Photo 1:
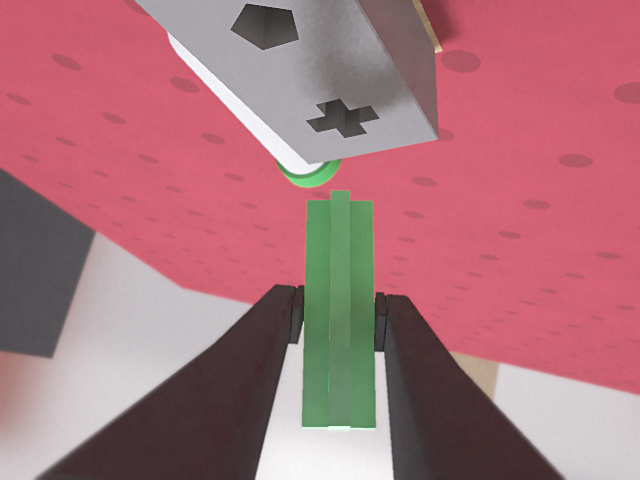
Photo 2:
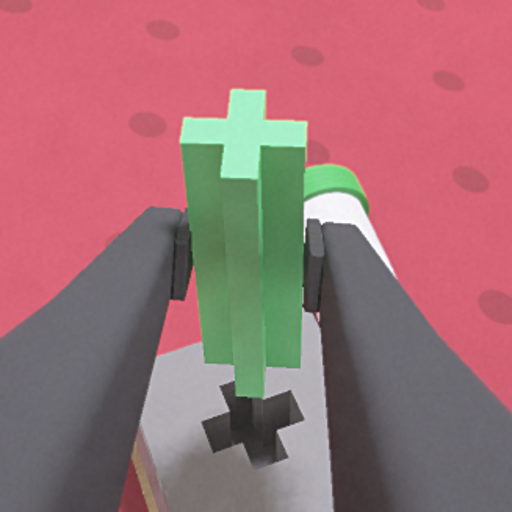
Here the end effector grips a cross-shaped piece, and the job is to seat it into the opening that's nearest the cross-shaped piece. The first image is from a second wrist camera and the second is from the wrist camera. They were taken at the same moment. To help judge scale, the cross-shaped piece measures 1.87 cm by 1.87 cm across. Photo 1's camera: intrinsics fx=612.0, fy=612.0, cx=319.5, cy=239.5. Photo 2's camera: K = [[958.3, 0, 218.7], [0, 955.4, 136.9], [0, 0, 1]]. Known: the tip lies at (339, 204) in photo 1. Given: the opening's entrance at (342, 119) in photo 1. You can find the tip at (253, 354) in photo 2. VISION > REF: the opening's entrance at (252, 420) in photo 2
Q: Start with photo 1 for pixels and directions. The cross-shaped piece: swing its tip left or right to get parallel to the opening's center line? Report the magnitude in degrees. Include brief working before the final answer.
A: Tip at (339, 204)
50 mm back along its center line: (338, 380)
If it were straight, that would be at (335, 380)
The difference has a component of 2.8 px right
At about 3.84 px/mm, that's 2.8 / 3.84 = 0.7 mm
Its rear end leans asin(0.7 / 50) = 1° that way, so its tip points left
Answer: right, 1°
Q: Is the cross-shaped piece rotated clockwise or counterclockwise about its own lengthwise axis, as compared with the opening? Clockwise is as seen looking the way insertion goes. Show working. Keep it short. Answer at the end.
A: Across its tip, its midline runs from (307, 203) to (372, 204)
Matched to the opening, that would run from (310, 209) to (369, 198)
So it's rolled about 26° clockwise
Answer: clockwise
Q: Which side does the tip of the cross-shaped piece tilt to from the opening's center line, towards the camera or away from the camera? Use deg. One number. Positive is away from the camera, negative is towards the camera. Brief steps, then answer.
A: If it were straight, the cross-shaped piece would be seen about 66° from end-on
It's seen about 67° from end-on
Its rear end leans 67 - 66 = 1° away from the camera, so its tip points towards the camera
Answer: -1
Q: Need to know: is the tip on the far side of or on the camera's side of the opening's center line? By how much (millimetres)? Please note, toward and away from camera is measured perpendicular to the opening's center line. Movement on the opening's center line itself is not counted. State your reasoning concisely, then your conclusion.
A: Photo 1: tip at (339, 204), opening at (342, 119)
Photo 2: tip at (253, 354), opening at (252, 420)
Let g be the gap along the axis, d the offset away from photo 1's camera, and s the offset to the right in photo 1
s ≈ -0.4 mm
In photo 1 it looks 23.9 mm out along the axis: 0.85 g + 0.52 d = 23.9
In photo 2 it looks 12.6 mm out along the axis: 0.47 g + 0.88 d + 0.06 s = 12.6
Solving: g = 28.7 mm, d = -1.0 mm
Answer: camera's side, 1.0 mm
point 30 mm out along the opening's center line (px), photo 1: (340, 210)
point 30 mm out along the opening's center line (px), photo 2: (251, 346)
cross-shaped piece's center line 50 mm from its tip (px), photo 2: (246, 184)
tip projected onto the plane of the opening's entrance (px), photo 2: (254, 424)
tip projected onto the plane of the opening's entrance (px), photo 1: (341, 118)
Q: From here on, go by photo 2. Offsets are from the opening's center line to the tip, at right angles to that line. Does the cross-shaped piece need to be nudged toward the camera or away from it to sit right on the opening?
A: Away from it
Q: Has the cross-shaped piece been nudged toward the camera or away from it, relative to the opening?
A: Toward it
